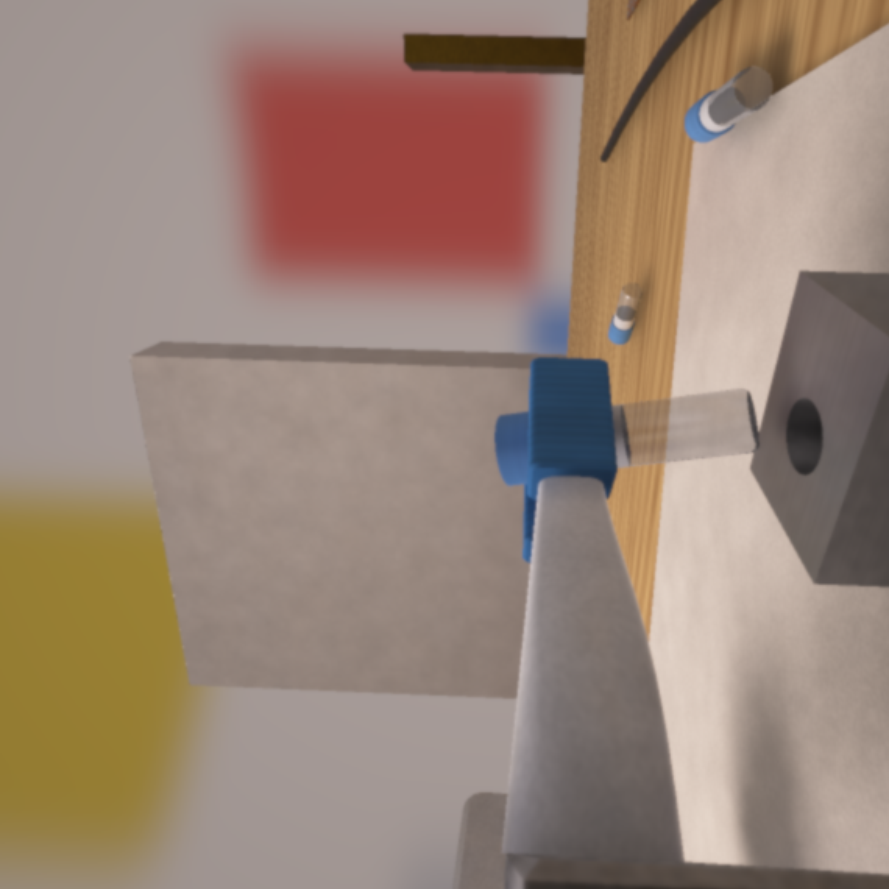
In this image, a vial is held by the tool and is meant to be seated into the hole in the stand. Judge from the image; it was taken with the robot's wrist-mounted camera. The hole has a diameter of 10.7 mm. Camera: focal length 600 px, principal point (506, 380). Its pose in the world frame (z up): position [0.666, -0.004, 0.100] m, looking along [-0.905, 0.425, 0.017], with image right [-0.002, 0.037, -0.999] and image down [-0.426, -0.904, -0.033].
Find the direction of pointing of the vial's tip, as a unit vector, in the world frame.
[0.30, 0.06, -0.95]

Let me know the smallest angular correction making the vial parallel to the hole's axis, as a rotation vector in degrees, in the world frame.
[-3, 17, 0]

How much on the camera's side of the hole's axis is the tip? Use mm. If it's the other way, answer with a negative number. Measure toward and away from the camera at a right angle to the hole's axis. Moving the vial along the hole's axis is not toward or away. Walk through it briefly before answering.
Tip at (753, 419), hole at (803, 436)
Gap along the axis ≈ 4.1 mm
Pushed straight in, it lands at (780, 420)
Its miss has a component of 23.2 px away from the camera
Scale that way ≈ 3.16 px/mm
Offset = 23.2 / 3.16 = 7.3 mm
Final answer: -7.3

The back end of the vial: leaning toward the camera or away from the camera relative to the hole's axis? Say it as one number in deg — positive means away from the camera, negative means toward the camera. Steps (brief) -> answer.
If it were straight, the vial would be seen about 69° from end-on
It's seen about 84° from end-on
Its back end leans 84 - 69 = 15° away from the camera, so its tip points toward the camera
Final answer: 15

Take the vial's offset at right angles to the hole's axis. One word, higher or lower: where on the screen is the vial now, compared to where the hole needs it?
higher

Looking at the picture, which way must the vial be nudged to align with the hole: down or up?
Down

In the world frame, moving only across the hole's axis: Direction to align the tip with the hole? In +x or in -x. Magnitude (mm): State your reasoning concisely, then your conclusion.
Move down in the image ≈ 2.2 mm, along [-0.37, -0.93, 0.00]
Move away from the camera ≈ -7.3 mm, along [-0.93, 0.37, 0.00]
x: 2.2 × -0.37 + -7.3 × -0.93 = 6.0 mm
Final answer: +x, 6.0 mm

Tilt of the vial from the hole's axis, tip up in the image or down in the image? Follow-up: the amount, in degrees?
up, 9°
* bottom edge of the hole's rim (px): (803, 475)
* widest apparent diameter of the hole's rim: 77 px
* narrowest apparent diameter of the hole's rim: 37 px
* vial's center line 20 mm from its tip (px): (620, 436)
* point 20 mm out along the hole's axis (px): (658, 431)
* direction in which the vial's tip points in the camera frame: [0.95, -0.15, -0.26]
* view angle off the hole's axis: 65°
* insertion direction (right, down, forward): [1.00, 0.03, -0.02]
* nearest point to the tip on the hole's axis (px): (773, 435)
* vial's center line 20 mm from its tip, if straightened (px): (620, 415)
